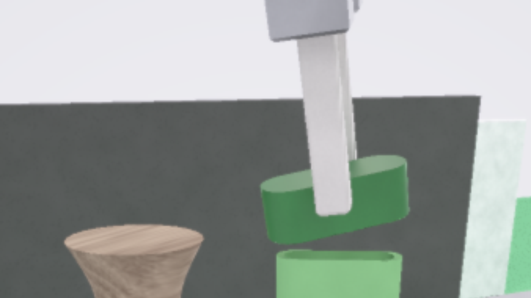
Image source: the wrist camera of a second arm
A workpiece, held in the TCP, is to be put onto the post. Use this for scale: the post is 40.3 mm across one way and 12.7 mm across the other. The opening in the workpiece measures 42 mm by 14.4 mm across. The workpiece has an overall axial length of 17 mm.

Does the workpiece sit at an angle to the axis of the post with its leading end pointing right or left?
Right
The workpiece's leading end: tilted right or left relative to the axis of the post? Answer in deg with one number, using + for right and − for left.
7.8
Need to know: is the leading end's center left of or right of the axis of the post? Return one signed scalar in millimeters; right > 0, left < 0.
-0.5
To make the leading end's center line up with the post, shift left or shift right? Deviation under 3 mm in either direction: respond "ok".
ok
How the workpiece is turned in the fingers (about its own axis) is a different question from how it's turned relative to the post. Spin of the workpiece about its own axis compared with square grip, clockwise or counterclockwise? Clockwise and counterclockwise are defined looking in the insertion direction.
Counterclockwise
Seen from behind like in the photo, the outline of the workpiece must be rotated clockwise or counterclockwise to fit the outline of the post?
clockwise
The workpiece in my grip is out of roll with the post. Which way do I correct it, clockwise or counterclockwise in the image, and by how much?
Clockwise, by 16.3°.
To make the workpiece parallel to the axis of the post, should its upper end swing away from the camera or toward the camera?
Away
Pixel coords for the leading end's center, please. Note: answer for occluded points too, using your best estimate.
(338, 223)
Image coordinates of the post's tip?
(339, 255)
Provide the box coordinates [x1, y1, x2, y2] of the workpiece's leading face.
[268, 204, 408, 244]
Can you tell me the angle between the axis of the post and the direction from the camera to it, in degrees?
76.4 degrees
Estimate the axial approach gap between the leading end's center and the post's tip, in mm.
9.4 mm
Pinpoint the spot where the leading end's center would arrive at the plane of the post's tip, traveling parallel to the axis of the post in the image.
(337, 252)
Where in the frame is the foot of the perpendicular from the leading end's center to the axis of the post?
(340, 226)
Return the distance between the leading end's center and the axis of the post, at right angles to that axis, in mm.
3.4 mm
